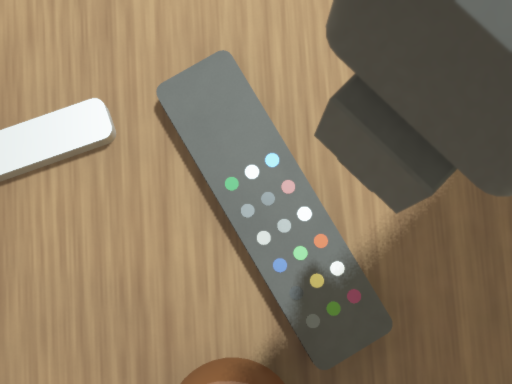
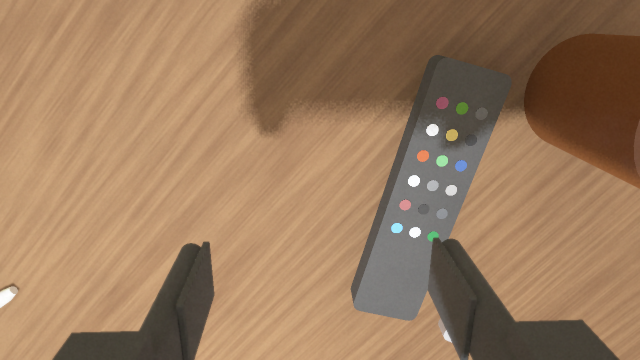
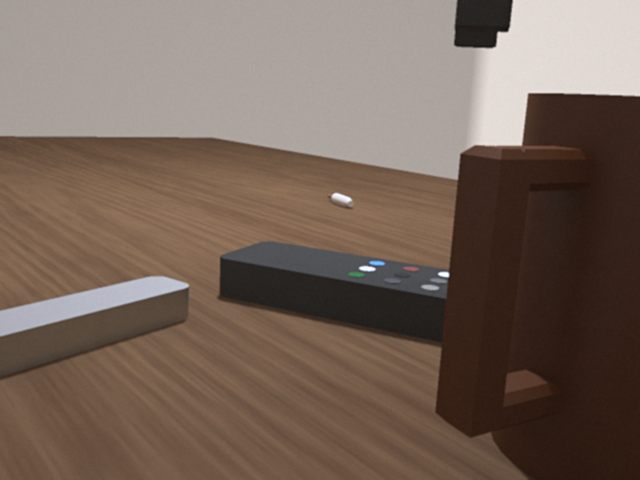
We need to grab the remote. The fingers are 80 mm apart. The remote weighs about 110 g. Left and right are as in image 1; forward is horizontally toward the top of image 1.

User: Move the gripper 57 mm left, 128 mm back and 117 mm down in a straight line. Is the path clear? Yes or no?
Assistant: No
